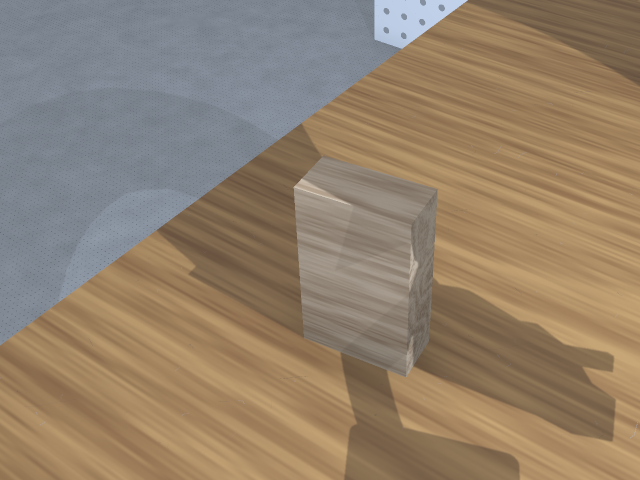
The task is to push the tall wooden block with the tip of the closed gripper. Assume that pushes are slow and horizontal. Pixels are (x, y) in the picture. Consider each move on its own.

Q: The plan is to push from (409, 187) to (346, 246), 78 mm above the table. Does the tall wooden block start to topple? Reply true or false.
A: true

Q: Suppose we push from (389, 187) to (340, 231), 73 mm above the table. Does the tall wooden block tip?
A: Yes
